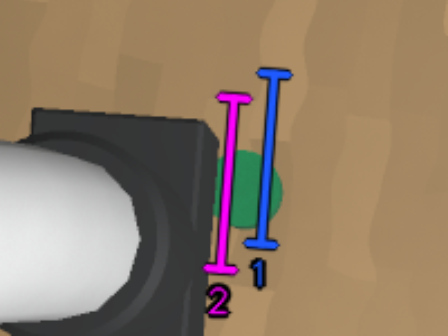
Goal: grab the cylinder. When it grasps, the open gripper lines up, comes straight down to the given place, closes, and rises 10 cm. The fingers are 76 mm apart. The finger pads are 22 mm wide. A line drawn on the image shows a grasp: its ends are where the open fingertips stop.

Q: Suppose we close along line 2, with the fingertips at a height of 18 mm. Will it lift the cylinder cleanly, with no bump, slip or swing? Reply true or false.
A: true
